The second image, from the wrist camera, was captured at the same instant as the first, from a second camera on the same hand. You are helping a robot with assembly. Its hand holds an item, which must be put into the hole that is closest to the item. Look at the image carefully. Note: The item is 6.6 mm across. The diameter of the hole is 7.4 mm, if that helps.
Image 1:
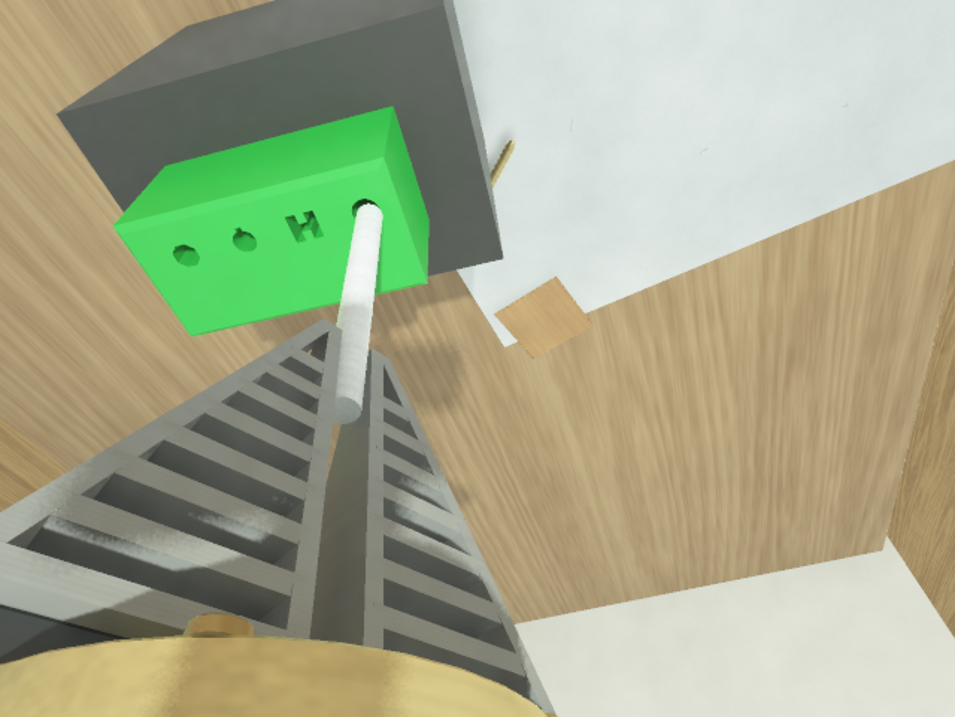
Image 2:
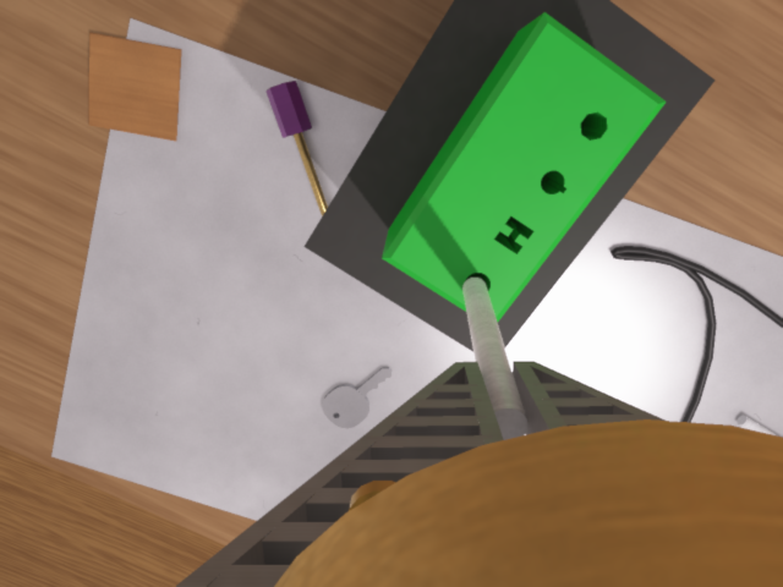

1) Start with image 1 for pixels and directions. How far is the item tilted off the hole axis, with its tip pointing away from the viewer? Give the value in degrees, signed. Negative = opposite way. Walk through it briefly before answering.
If it were straight, the item would be seen about 28° from end-on
It's seen about 27° from end-on
Its tail end leans 28 - 27 = 1° toward the viewer, so its tip points away from the viewer
So: 1
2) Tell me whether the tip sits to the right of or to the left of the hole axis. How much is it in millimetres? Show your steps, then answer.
Tip at (369, 216), hole at (366, 211)
Gap along the axis ≈ 1.8 mm
Pushed straight in, it lands at (370, 212)
Its miss has a component of 4.5 px to the right
Scale that way ≈ 3.91 px/mm
Offset = 4.5 / 3.91 = 1.2 mm
So: right, 1.2 mm
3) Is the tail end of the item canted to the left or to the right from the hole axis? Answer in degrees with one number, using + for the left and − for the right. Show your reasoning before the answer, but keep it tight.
Tip at (369, 216)
50 mm back along its center line: (352, 334)
If it were straight, that would be at (347, 334)
The difference has a component of 5.3 px to the right
At about 5.23 px/mm, that's 5.3 / 5.23 = 1.0 mm
Its tail end leans asin(1.0 / 50) = 1° that way, so its tip points to the left
So: -1
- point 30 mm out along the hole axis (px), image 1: (353, 273)
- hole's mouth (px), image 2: (477, 284)
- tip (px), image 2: (474, 288)
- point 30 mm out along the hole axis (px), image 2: (490, 323)
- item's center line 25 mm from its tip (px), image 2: (482, 321)
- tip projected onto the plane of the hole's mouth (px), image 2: (473, 286)
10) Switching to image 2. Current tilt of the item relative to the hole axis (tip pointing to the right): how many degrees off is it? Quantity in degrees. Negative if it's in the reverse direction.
1
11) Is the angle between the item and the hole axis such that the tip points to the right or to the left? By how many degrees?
right, 1 degree
